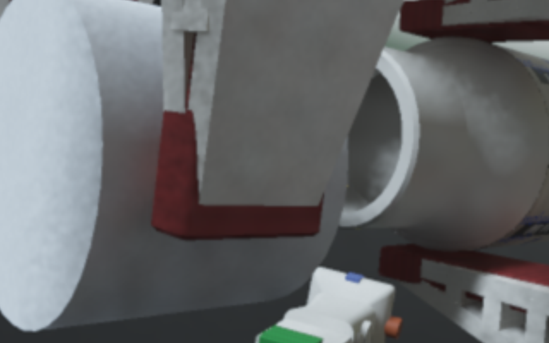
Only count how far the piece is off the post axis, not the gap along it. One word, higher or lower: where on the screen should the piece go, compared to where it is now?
higher
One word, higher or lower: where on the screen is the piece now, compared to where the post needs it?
lower
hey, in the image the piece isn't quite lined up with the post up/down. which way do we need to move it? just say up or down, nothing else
up
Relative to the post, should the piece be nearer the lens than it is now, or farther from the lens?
Farther
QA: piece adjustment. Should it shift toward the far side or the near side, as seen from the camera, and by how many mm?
Far side, 6 mm
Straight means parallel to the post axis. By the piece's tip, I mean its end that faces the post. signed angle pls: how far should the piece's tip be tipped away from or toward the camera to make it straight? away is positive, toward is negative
+2.8°
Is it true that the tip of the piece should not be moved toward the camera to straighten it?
Yes
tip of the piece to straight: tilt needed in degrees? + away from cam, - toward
+2.8°
